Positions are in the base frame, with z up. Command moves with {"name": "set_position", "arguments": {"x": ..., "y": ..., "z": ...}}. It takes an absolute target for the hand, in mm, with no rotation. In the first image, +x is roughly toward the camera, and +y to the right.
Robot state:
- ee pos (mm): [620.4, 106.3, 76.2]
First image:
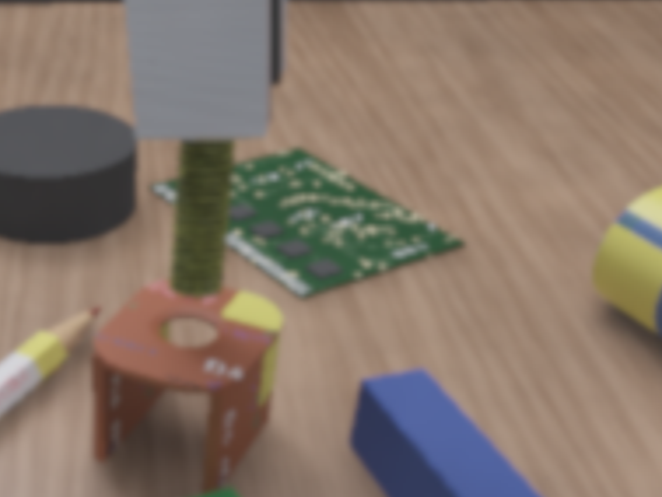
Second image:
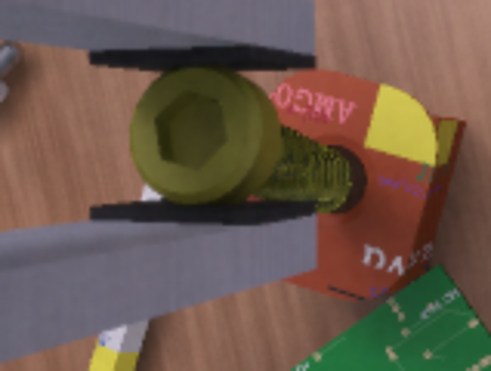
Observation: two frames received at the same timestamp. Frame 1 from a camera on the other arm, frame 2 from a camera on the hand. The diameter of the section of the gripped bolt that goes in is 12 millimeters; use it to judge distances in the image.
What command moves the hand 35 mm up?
{"name": "set_position", "arguments": {"x": 620.4, "y": 106.3, "z": 111.2}}
